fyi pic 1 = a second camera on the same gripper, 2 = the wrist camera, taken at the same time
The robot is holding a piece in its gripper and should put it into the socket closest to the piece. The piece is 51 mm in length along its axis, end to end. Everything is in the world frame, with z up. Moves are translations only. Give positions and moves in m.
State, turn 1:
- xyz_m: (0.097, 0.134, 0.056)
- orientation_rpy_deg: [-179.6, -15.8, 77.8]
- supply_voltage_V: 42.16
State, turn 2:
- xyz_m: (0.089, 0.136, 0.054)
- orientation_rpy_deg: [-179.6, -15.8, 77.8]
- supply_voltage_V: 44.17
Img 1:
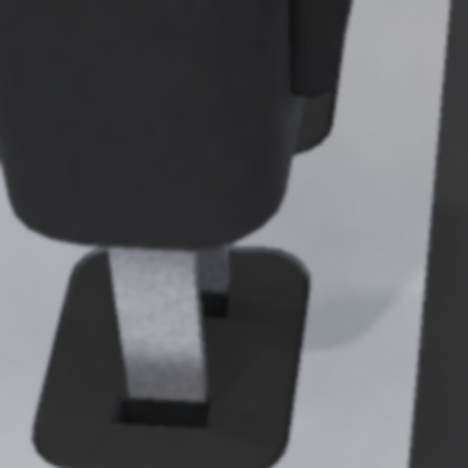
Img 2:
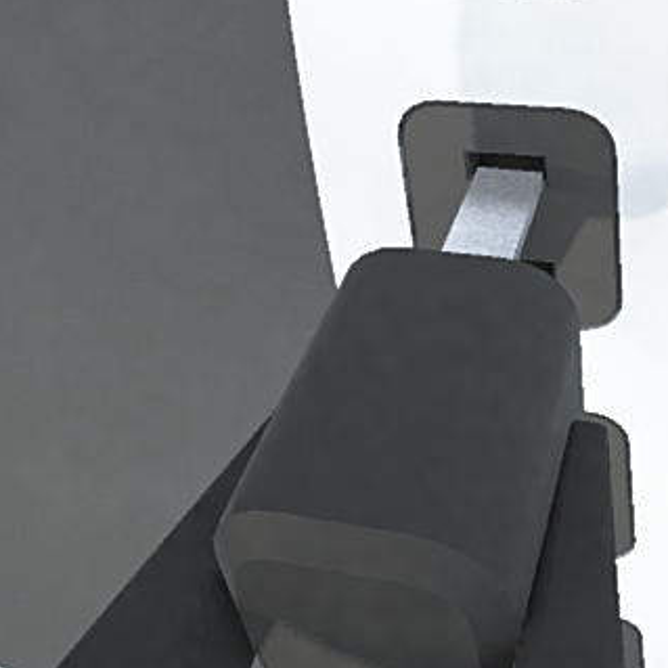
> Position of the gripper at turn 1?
(0.097, 0.134, 0.056)

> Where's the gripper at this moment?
(0.089, 0.136, 0.054)
